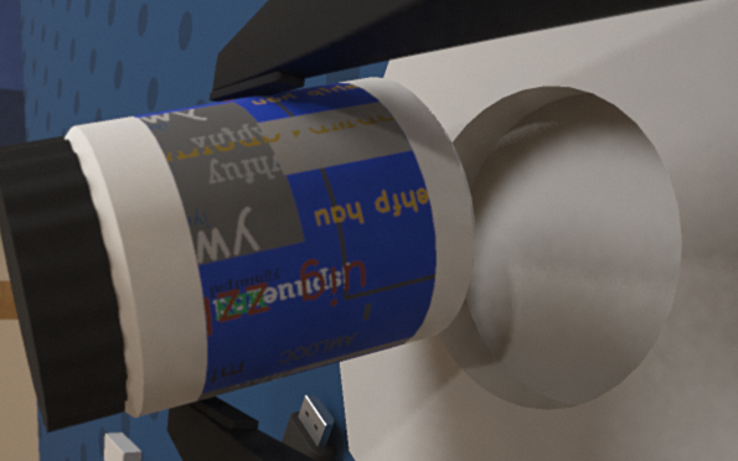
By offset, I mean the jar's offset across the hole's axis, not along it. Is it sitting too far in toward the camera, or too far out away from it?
Too far out away from it
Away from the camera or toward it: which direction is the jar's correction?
Toward the camera.
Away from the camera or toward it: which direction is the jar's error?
Away from the camera.
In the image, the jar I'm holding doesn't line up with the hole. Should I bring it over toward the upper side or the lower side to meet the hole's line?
lower
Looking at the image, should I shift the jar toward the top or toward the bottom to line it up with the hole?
Shift it toward the bottom of the image.
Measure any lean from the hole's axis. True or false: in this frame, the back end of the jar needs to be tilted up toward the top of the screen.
True
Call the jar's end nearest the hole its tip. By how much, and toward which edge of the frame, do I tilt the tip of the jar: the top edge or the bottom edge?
14° toward the bottom edge
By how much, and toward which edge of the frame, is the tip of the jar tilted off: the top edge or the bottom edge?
14° toward the top edge
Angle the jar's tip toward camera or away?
away
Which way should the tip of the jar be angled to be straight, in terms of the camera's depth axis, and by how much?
Away from the camera, 5°
